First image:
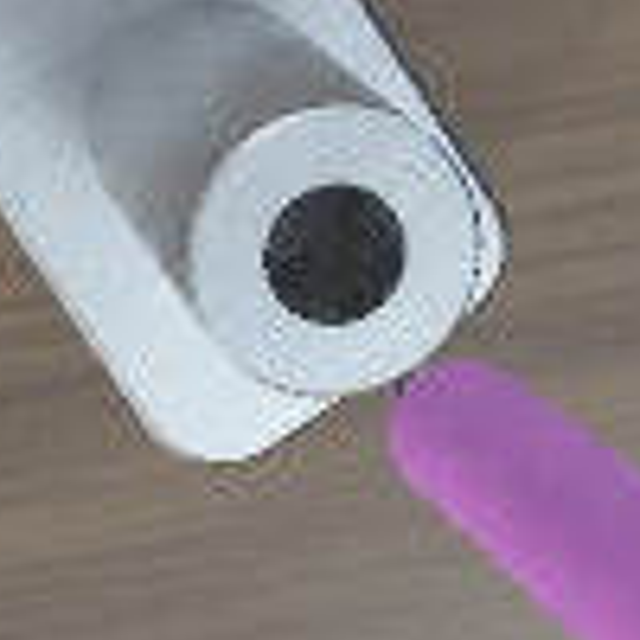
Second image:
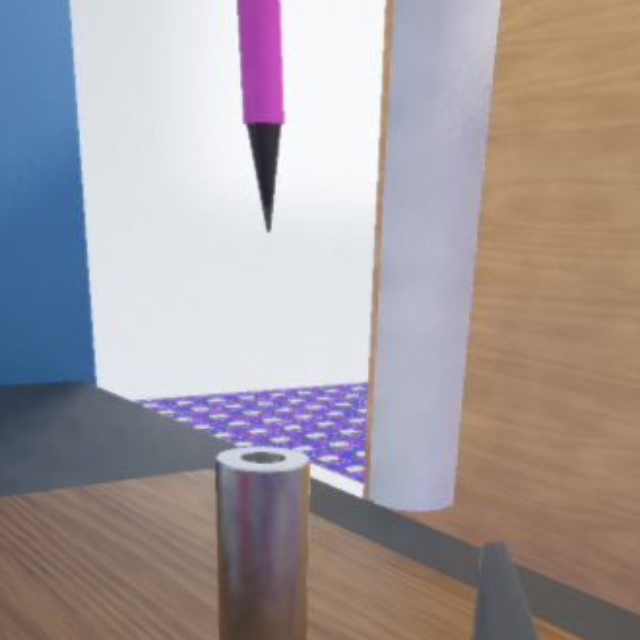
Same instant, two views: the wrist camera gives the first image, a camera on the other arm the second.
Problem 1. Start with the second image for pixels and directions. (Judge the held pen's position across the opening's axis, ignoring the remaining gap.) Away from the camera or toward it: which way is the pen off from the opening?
toward
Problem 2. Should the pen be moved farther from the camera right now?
Yes
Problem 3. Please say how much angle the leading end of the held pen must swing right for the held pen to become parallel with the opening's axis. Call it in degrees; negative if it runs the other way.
-3
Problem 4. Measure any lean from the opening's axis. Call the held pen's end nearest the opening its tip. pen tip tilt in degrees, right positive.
3
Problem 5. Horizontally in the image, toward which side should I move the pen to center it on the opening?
The left.
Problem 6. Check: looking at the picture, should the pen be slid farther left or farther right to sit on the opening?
Farther left
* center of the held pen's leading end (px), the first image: (399, 381)
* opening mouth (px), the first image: (335, 254)
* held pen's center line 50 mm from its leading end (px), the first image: (596, 540)
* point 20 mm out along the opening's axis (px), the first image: (388, 310)
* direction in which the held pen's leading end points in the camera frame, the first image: [0.02, -0.27, 0.96]
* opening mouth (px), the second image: (263, 457)
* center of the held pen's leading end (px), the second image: (268, 232)
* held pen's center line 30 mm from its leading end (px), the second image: (260, 40)
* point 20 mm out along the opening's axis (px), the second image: (263, 357)
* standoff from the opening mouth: 42.6 mm
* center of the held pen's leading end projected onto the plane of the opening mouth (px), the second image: (268, 461)
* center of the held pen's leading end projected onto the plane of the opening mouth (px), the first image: (285, 252)
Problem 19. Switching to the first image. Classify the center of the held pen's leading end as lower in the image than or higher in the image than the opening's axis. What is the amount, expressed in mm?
higher, 0.1 mm
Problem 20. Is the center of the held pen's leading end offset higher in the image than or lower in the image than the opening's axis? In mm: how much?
higher, 0.1 mm
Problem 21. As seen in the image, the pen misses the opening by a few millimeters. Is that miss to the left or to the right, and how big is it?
To the left, 3.3 mm
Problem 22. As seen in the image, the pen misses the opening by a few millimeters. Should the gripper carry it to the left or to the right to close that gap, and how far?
To the right, 3.3 mm
